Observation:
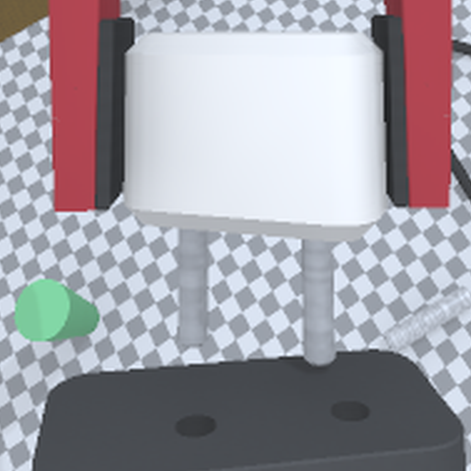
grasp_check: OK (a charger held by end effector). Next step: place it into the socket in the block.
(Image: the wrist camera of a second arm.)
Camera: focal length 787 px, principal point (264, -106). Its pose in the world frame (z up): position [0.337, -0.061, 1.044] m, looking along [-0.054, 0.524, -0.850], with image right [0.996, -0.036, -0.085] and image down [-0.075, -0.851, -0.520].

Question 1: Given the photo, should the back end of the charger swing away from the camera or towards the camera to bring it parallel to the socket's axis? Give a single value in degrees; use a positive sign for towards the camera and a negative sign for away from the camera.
0

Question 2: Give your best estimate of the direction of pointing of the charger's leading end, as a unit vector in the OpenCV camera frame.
[0.01, 0.99, -0.14]

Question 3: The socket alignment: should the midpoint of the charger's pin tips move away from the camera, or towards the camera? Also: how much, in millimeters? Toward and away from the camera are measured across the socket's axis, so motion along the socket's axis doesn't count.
towards, 15.7 mm

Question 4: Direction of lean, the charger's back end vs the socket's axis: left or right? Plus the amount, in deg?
0°

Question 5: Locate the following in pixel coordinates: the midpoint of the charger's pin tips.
(254, 351)

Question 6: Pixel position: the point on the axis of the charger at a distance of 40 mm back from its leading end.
(252, 62)

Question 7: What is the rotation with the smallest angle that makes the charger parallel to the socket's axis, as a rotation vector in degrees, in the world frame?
[0, 0, 0]

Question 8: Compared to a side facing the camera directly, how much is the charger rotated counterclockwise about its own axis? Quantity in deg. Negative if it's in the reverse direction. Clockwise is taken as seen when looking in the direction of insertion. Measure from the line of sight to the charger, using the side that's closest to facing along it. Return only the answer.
-20

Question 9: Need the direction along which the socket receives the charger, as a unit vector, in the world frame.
[-0.06, -0.92, -0.39]

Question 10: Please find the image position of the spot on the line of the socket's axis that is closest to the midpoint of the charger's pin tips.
(274, 407)

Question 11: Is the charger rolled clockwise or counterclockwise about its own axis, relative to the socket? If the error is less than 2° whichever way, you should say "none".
clockwise

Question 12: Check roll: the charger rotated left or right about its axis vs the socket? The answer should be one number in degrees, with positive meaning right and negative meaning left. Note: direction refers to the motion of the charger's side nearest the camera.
-28

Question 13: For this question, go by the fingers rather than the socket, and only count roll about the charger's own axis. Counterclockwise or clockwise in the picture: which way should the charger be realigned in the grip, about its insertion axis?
counterclockwise

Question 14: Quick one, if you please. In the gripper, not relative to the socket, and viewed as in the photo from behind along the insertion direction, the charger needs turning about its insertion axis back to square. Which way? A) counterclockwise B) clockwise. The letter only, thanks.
A

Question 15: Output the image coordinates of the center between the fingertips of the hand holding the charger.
(253, 194)

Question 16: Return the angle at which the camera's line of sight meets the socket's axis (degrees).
65°

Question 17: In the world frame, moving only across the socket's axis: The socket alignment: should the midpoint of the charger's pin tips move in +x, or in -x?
+x

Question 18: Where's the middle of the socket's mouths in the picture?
(274, 418)

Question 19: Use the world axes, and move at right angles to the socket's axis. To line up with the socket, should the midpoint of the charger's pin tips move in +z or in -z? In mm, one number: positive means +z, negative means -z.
14.1

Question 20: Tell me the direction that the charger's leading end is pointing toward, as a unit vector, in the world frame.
[-0.06, -0.92, -0.39]

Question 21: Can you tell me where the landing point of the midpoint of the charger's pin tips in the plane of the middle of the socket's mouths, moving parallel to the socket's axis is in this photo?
(254, 361)
